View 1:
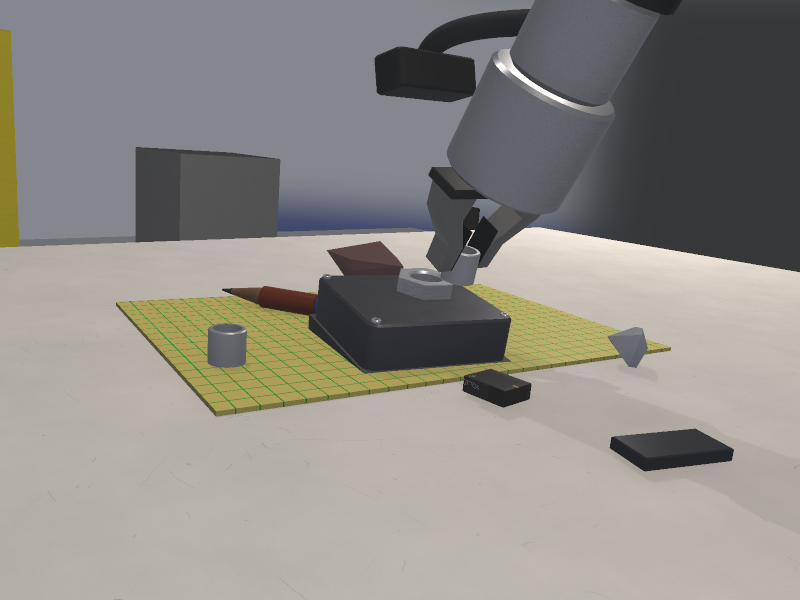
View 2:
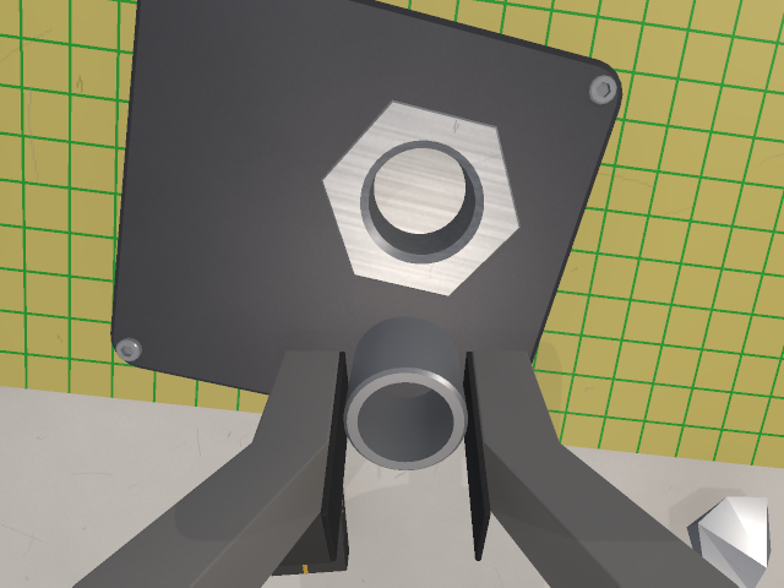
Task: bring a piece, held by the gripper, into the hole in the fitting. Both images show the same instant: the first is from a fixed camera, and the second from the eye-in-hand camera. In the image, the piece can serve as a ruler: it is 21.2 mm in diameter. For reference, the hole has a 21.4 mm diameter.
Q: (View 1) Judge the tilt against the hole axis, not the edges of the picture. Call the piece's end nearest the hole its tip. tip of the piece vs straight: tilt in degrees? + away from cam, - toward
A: +3.4°

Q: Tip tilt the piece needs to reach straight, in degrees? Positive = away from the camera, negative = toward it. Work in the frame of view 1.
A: -3.4°

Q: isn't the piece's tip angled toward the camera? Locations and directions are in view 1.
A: no

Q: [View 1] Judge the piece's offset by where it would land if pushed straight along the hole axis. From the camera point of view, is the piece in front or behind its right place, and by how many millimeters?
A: In front, 24 mm

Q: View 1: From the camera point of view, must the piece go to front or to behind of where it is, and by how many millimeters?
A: To behind, 24 mm

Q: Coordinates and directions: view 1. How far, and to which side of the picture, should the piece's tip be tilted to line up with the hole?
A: 3.3° to the right

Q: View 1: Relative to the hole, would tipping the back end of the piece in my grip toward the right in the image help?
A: No

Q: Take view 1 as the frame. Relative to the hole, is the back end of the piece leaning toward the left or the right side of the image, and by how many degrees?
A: Toward the right side, 3.3 degrees

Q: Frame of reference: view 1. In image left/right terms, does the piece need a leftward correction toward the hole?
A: Yes
